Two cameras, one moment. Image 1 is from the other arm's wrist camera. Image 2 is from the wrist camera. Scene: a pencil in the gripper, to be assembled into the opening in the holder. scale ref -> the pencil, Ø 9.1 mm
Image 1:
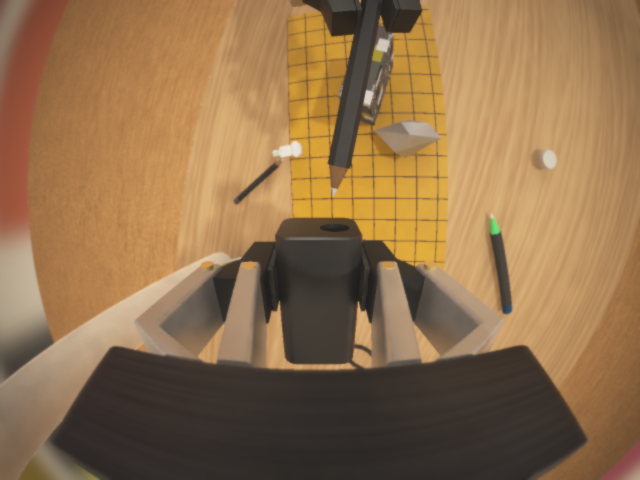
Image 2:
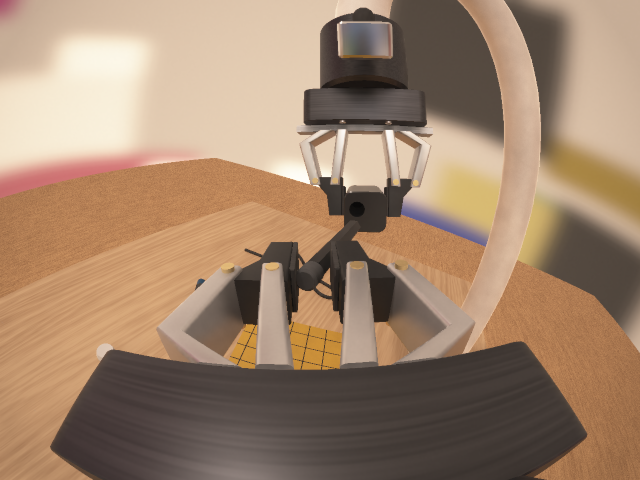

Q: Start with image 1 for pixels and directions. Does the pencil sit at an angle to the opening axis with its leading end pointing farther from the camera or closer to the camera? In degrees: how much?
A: closer, 1°
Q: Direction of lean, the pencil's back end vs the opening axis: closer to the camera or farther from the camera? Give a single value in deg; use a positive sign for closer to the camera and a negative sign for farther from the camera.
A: -1
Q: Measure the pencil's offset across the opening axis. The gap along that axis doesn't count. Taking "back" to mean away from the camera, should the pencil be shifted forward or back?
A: forward
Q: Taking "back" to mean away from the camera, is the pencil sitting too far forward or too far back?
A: too far back
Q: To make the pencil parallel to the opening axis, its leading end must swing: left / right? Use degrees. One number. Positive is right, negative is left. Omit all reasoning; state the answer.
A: 11
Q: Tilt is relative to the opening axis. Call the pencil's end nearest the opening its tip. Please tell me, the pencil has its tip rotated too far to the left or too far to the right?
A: Too far to the left.
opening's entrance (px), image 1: [334, 227]
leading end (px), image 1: [332, 195]
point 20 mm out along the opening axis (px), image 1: [335, 174]
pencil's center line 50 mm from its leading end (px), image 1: [357, 74]
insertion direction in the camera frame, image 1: [0.00, 0.95, 0.32]
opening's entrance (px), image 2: [357, 209]
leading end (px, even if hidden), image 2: [357, 222]
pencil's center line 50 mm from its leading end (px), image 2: [338, 244]
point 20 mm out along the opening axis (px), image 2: [356, 214]
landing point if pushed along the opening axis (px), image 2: [357, 219]
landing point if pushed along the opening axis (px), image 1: [332, 222]
